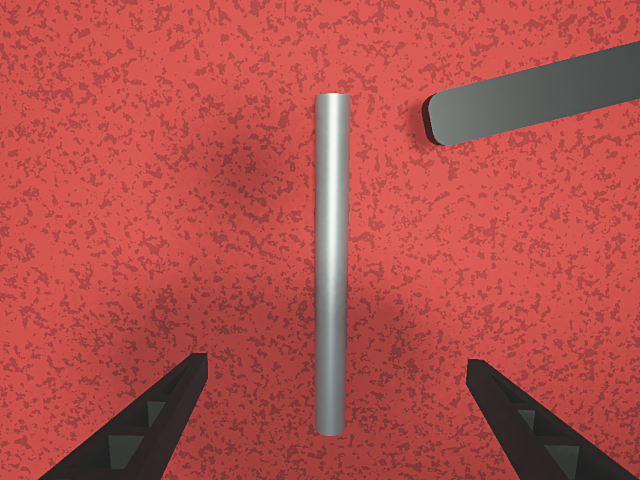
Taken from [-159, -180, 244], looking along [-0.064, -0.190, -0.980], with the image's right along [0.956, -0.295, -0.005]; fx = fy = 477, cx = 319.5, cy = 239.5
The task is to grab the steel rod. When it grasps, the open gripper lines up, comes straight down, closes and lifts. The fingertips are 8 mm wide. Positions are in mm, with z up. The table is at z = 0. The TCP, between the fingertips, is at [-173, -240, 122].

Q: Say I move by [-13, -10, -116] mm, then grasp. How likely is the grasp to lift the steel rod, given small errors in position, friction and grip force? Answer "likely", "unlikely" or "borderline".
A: likely

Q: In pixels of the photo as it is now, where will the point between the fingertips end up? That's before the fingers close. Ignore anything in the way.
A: [312, 289]

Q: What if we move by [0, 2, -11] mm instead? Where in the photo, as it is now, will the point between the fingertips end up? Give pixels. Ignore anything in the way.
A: [334, 346]
